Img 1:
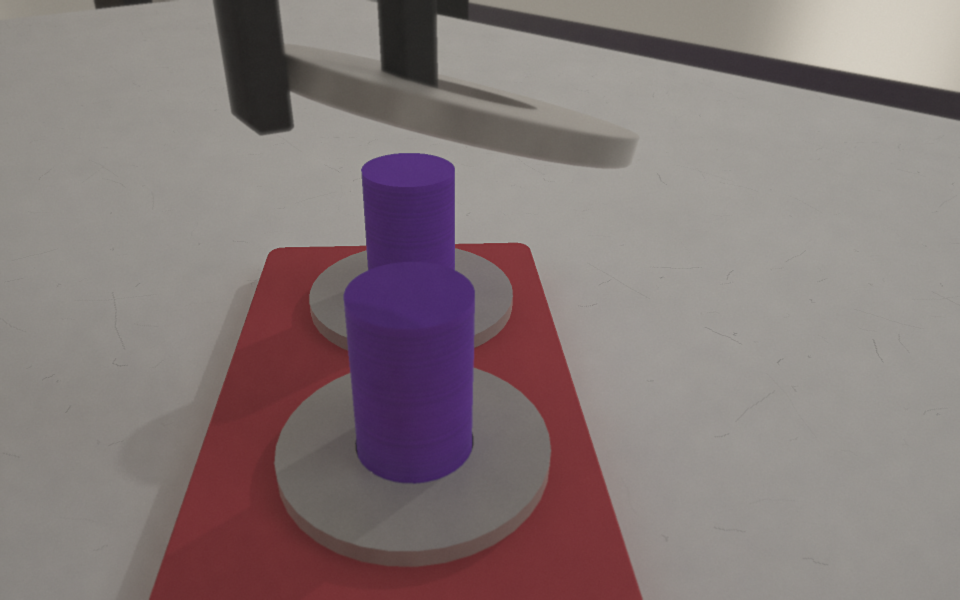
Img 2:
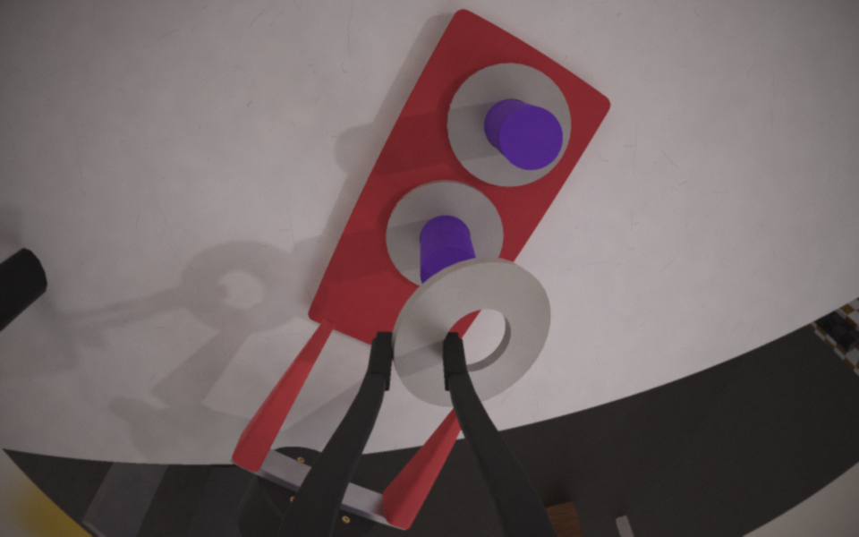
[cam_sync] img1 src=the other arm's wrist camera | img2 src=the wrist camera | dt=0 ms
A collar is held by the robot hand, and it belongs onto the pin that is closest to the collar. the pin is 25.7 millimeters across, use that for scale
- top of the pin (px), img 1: (409, 292)
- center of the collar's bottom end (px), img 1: (454, 117)
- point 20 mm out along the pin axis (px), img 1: (406, 198)
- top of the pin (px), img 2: (449, 274)
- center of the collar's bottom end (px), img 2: (472, 335)
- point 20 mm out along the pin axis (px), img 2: (453, 298)
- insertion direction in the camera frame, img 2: [-0.02, -0.45, 0.89]
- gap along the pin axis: 35.7 mm
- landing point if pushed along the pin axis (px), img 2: (463, 286)
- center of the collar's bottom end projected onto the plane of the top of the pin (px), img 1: (453, 298)

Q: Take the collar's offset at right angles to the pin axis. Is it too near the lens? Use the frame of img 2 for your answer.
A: No

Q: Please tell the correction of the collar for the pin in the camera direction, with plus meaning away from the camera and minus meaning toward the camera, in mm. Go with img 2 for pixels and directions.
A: -7.2 mm

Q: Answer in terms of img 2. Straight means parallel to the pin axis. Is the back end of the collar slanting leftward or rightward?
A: It slants rightward.

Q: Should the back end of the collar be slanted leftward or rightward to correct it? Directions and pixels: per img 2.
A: It should be slanted leftward.

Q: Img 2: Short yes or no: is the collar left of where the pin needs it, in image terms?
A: No

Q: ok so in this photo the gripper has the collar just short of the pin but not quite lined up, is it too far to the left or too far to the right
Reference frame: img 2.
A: too far to the right

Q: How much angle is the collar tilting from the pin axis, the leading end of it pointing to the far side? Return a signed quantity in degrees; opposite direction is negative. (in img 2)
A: 0

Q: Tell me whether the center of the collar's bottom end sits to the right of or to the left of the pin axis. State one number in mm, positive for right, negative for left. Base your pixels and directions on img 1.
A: 8.5

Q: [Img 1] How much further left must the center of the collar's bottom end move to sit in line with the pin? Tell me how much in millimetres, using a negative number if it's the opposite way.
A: 8.5
